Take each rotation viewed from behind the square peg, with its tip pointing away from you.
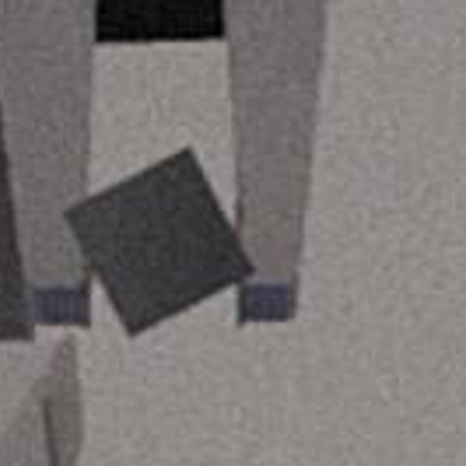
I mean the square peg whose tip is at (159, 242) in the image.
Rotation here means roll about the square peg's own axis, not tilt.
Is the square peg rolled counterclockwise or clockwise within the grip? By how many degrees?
clockwise, 27 degrees

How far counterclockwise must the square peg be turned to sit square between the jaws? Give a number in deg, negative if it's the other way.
27
